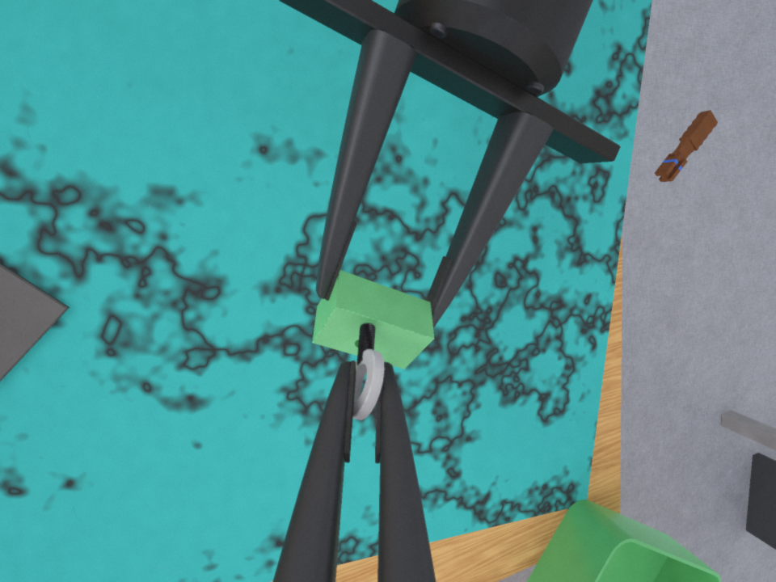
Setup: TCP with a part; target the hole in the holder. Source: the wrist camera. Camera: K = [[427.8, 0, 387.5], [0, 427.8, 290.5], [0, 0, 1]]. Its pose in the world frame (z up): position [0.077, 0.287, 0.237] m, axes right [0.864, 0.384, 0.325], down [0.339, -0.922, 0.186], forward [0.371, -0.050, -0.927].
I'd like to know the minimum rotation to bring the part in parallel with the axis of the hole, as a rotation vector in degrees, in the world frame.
[-3, 1, 1]
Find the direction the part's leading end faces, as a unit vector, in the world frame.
[0.02, 0.67, -0.75]
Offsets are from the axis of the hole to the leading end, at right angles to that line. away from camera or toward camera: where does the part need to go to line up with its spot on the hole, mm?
away from camera, 9.1 mm
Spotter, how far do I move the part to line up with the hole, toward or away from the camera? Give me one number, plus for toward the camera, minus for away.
-9.1 mm
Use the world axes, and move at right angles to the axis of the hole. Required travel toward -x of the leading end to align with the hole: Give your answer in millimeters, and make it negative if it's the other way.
-3.0
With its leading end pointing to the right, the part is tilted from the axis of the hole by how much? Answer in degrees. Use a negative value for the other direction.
2
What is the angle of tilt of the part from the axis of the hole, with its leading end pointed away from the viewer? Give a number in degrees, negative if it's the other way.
-2
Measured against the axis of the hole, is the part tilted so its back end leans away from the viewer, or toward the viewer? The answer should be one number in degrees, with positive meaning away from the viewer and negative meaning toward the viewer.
2
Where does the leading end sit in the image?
(367, 327)
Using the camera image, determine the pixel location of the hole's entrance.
(363, 343)
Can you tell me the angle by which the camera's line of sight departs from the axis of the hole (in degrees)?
53
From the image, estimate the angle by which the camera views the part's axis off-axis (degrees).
53
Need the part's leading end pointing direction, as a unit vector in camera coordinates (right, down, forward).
[0.03, -0.75, 0.66]
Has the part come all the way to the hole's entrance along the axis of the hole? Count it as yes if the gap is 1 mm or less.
Yes
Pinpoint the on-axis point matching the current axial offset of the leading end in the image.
(363, 344)
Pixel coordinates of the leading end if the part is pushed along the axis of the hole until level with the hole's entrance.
(367, 326)
